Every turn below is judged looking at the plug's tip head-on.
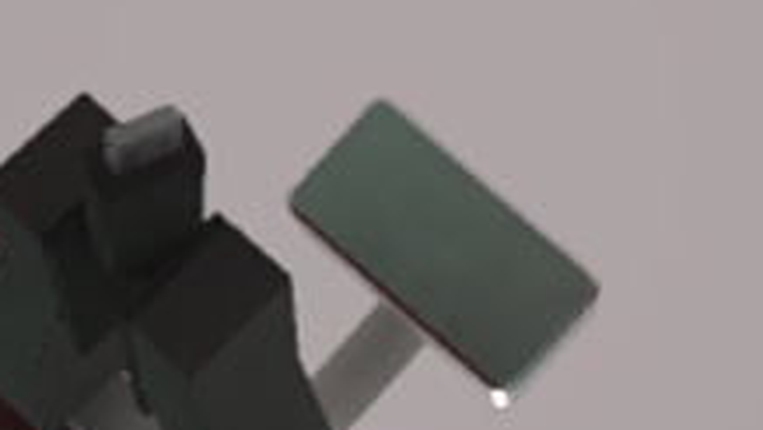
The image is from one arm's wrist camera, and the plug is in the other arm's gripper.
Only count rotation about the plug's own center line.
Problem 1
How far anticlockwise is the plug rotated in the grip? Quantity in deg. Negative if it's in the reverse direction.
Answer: -19
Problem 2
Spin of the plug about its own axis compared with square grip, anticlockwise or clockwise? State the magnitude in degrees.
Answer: 19° clockwise
